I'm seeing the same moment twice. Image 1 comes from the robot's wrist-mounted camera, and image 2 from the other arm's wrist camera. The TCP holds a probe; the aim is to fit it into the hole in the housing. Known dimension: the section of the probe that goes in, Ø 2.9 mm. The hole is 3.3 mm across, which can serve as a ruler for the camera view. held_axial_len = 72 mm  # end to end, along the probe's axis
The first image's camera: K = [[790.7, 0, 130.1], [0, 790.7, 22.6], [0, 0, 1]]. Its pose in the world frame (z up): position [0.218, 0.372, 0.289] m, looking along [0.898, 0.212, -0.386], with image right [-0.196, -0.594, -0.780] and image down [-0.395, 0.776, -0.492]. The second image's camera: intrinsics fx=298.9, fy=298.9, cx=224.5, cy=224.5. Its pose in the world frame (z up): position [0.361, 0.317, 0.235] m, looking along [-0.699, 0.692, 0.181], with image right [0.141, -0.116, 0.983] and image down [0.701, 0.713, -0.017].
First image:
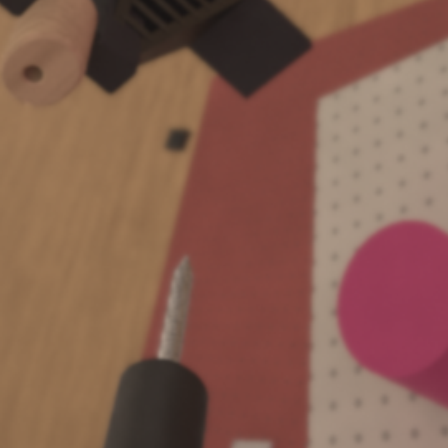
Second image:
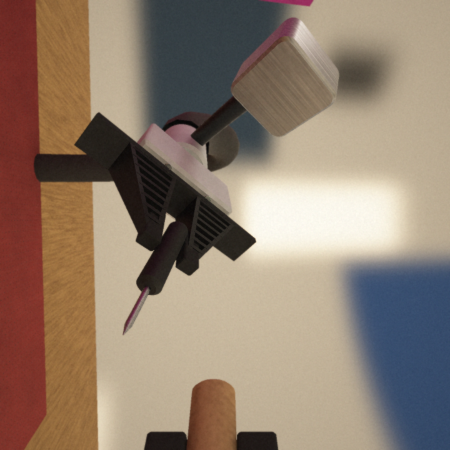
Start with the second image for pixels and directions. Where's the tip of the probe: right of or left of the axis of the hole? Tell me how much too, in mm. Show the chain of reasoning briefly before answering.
Tip at (123, 334), hole at (215, 394)
Gap along the axis ≈ 18.8 mm
Pushed straight in, it lands at (104, 388)
Its miss has a component of 110.8 px left
Scale that way ≈ 3.4 px/mm
Offset = 110.8 / 3.4 = 32.6 mm
Answer: 32.6 mm left
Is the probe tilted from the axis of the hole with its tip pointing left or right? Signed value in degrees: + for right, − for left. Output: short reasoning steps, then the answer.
Tip at (123, 334)
50 mm back along its center line: (166, 251)
If it were straight, that would be at (152, 250)
The difference has a component of 13.9 px right
At about 2.07 px/mm, that's 13.9 / 2.07 = 6.7 mm
Its rear end leans asin(6.7 / 50) = 8° that way, so its tip points left
Answer: -8
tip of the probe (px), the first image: (186, 256)
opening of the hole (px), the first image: (32, 75)
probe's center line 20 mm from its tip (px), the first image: (169, 357)
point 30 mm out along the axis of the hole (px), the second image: (217, 316)
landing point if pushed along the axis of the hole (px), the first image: (188, 177)
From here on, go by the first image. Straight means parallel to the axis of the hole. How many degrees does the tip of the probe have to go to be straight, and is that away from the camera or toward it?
4°, toward the camera
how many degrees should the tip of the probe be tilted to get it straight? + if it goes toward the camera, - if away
+4°
